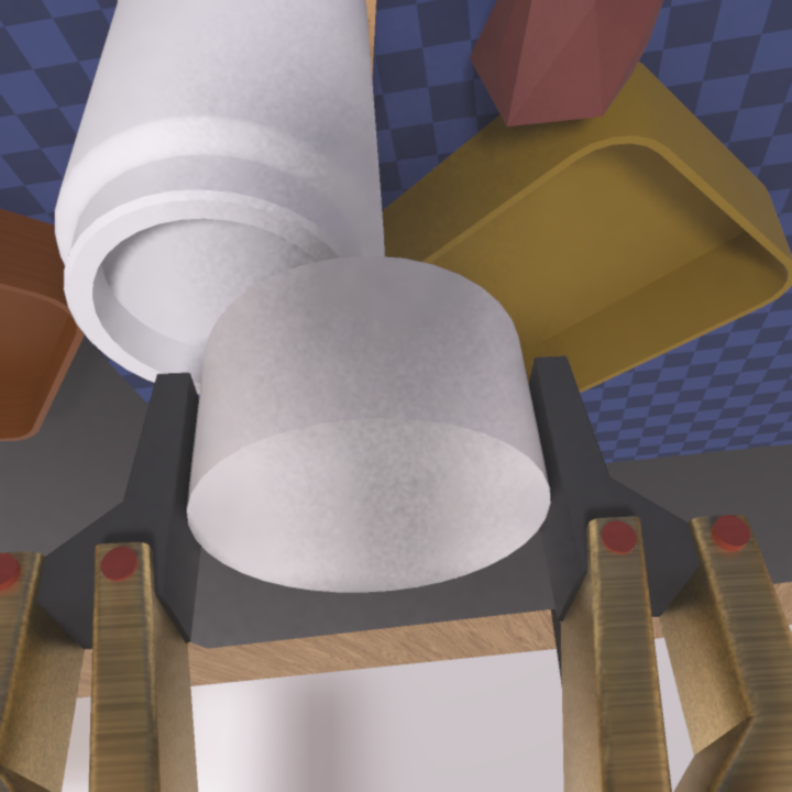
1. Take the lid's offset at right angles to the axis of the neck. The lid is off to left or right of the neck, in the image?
Right
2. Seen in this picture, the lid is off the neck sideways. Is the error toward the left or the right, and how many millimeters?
Toward the right, 24.8 mm
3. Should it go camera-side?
Yes.
